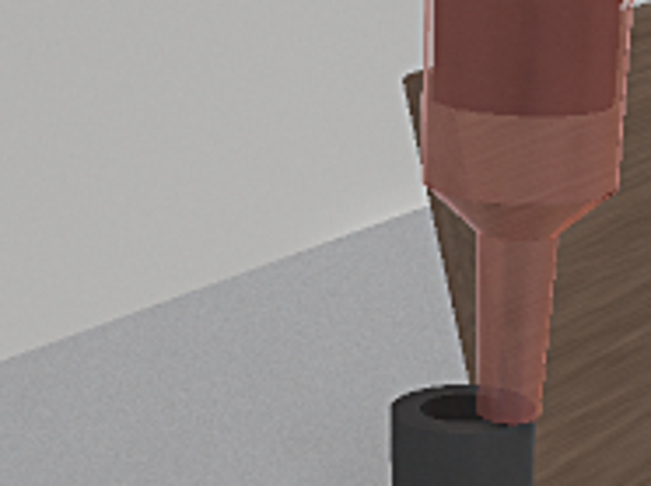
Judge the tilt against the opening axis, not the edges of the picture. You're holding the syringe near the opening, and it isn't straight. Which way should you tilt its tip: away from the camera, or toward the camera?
toward

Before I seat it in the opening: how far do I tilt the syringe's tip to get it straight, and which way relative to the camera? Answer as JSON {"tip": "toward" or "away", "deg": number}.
{"tip": "toward", "deg": 3}

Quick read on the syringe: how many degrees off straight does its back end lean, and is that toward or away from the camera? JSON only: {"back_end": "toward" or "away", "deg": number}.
{"back_end": "toward", "deg": 3}

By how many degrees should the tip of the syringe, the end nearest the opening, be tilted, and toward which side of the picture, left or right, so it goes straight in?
2° to the right

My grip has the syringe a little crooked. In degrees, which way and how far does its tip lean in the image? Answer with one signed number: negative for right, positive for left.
2°

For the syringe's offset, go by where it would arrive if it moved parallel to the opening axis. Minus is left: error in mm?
3 mm

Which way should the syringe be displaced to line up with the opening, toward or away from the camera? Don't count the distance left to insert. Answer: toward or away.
away

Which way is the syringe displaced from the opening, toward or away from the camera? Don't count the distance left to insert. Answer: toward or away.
toward

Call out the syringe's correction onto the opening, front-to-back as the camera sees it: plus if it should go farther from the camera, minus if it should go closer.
+2 mm
